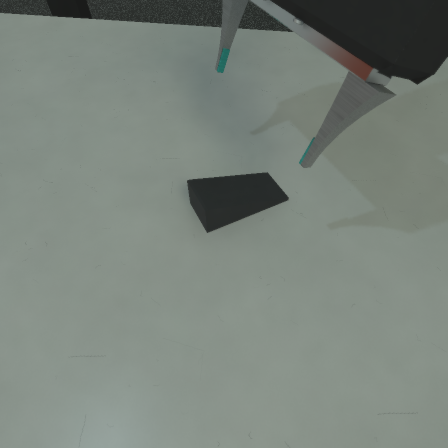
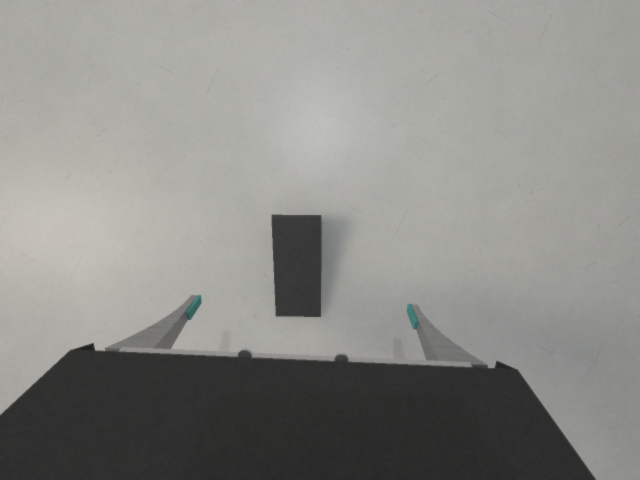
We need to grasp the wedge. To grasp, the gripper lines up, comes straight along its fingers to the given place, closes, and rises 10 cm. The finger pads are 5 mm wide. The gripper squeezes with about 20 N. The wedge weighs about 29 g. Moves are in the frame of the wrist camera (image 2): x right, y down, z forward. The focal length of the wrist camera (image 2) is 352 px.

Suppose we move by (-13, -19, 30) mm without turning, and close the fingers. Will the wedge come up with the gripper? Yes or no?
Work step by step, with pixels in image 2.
Open fingertips: (196, 258) and (372, 264)
Their height above the table: 41 mm
Way in: clear.
Between the pads: nothing. They close 23 mm short of it.
Answer: No

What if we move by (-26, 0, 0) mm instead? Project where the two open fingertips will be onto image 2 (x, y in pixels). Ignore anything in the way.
(150, 298) and (355, 307)

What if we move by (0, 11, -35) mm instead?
(172, 341) and (428, 352)

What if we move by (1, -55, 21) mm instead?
(215, 195) and (399, 202)

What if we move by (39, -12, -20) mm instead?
(272, 279) and (504, 288)

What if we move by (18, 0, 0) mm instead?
(236, 298) and (442, 307)

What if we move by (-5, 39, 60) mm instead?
(224, 341) and (377, 348)
